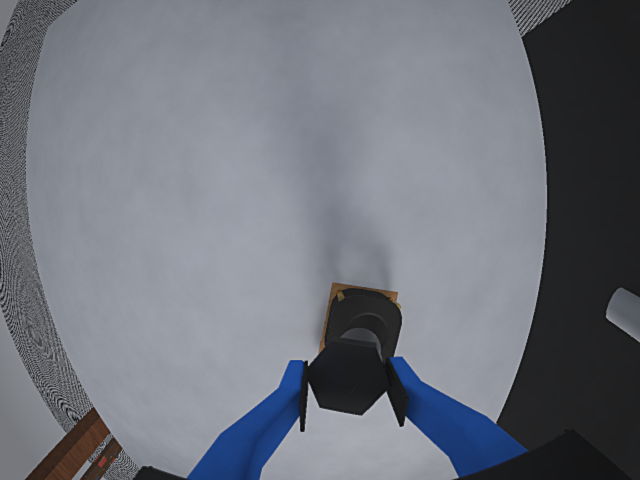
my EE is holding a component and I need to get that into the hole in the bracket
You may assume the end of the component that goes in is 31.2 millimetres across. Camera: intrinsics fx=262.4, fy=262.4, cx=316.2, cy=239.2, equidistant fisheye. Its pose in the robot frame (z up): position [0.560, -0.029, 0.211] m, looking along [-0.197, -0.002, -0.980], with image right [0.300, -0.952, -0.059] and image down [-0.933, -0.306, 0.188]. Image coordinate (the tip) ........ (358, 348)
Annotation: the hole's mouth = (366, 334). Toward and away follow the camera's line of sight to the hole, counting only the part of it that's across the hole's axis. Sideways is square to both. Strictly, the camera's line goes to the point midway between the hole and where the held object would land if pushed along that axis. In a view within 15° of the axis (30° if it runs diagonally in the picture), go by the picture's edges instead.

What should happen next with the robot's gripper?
Swing the component's tail end 8 deg right and 14 deg away from the camera, pivoting on its tip. Move the component 9.3 mm right and 2.7 mm towards the camera. Then slide it straight in.
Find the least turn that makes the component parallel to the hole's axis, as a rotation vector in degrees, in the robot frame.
[14, -6, -3]
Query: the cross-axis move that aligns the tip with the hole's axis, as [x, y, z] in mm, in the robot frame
[7.9, -5.4, -1.5]
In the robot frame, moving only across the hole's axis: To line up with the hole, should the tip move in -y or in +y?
-y
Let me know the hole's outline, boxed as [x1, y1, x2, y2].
[346, 315, 386, 353]
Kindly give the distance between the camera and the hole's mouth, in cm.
20.4 cm
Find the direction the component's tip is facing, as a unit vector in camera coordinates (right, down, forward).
[0.24, 0.18, 0.95]
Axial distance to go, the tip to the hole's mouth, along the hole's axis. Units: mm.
13.4 mm
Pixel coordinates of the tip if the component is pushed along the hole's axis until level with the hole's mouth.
(356, 342)
